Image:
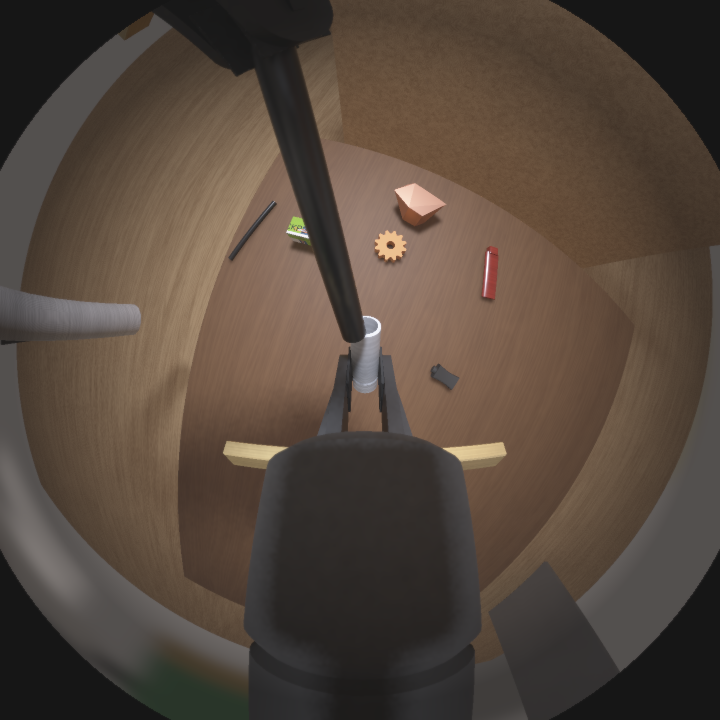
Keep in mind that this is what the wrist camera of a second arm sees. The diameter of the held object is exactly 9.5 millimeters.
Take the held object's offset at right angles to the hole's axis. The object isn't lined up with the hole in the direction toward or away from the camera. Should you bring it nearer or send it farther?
Farther
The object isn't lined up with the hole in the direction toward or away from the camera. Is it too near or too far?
Too near
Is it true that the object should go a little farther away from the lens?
Yes
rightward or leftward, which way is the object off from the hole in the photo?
leftward
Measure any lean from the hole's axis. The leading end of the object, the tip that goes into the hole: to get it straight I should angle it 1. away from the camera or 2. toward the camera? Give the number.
2
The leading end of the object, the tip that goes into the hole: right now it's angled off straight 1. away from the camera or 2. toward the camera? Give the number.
1
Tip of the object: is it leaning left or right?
Right.
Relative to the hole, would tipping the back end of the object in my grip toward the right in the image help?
Yes
